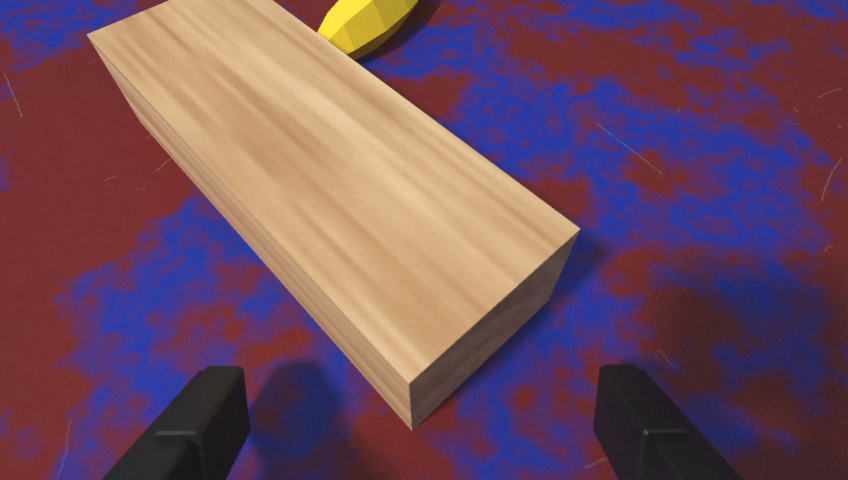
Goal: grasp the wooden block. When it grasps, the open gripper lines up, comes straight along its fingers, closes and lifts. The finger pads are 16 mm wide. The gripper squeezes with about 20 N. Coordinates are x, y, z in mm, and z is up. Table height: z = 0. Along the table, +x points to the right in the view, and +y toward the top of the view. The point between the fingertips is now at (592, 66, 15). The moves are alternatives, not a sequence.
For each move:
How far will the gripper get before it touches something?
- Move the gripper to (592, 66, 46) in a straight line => All the way
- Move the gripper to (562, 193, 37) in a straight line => About 28 mm
